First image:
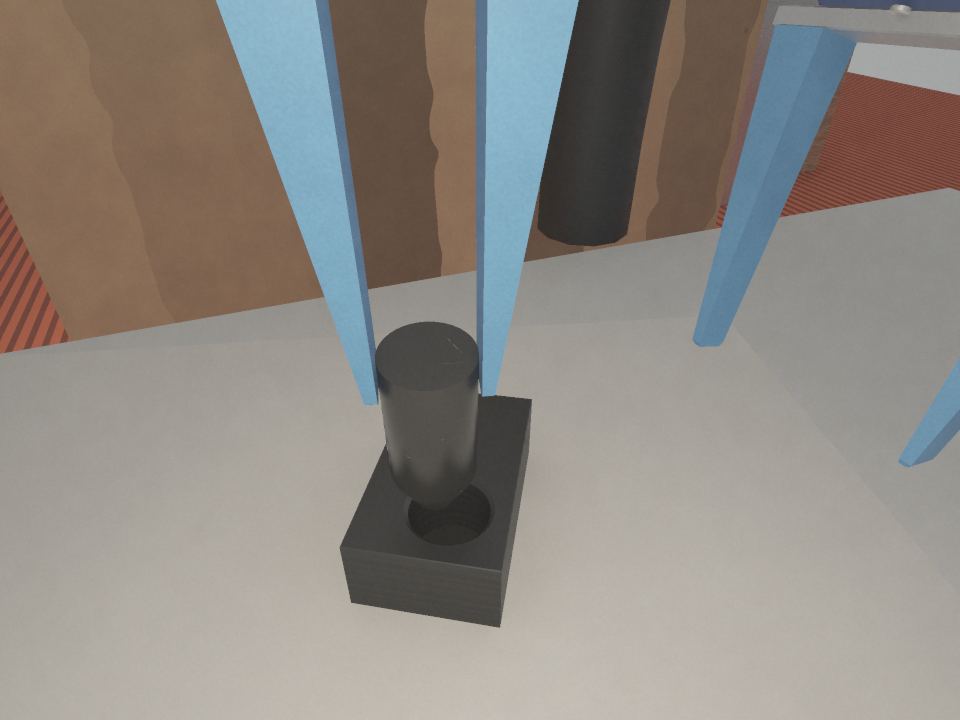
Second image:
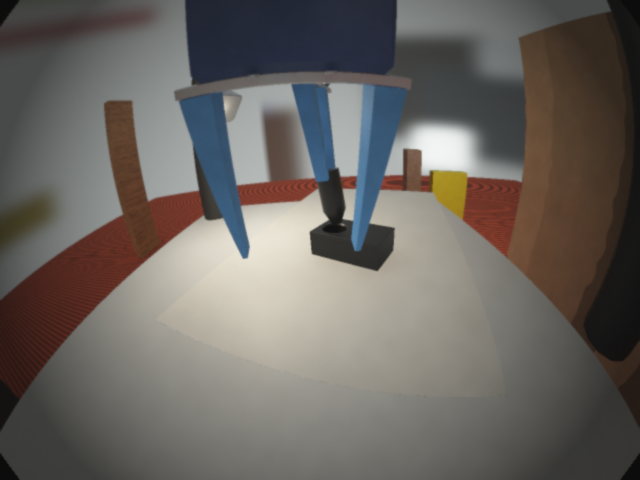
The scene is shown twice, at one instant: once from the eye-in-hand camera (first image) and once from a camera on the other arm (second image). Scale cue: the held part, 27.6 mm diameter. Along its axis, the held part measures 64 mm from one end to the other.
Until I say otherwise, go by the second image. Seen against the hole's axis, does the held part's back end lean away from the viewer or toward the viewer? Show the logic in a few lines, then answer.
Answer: If it were straight, the held part would be seen about 69° from end-on
It's seen about 71° from end-on
Its back end leans 71 - 69 = 2° away from the viewer, so its lower end points toward the viewer
Answer: away
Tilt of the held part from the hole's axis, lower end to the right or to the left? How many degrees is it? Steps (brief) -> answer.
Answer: Lower end at (336,222)
50 mm back along its center line: (329,181)
If it were straight, that would be at (334,181)
The difference has a component of 5.6 px to the left
At about 0.89 px/mm, that's 5.6 / 0.89 = 6.3 mm
Its back end leans asin(6.3 / 50) = 7° that way, so its lower end points to the right
Answer: right, 7 degrees
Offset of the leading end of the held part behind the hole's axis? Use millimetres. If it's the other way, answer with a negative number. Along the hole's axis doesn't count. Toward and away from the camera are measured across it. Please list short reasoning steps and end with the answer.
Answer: The second image: lower end at (336,222), hole at (334,227)
The first image: lower end at (435,495), hole at (449,507)
Let g be the gap along the axis, d the offset away from the second image's camera, and s the offset to the right in the second image
s ≈ 2.5 mm
In the second image it looks 6.4 mm out along the axis: 0.93 g + 0.38 d = 6.4
In the first image it looks -4.5 mm across the axis (right is positive): -0.96 d - 0.29 s = -4.5
Solving: g = 5.3 mm, d = 3.9 mm
Answer: 3.9
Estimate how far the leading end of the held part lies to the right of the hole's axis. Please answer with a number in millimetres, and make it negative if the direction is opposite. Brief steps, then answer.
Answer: Lower end at (336,222), hole at (334,227)
Gap along the axis ≈ 5.3 mm
Pushed straight in, it lands at (336,226)
Its miss has a component of 2.1 px to the right
Scale that way ≈ 0.84 px/mm
Offset = 2.1 / 0.84 = 2.5 mm
Answer: 2.5
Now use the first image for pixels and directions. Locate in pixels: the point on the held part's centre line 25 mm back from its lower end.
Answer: (432,447)
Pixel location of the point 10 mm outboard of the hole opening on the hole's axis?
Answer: (448,487)
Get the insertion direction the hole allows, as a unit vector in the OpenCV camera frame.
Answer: [0.00, 0.82, 0.58]
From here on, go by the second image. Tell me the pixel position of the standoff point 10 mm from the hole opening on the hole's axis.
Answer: (334,220)
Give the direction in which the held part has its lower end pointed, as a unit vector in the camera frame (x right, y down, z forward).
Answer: [0.19, 0.90, 0.38]
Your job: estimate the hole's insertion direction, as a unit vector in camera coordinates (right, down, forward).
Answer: [0.07, 0.90, 0.42]
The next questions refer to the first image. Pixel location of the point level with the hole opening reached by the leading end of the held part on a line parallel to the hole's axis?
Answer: (436,505)
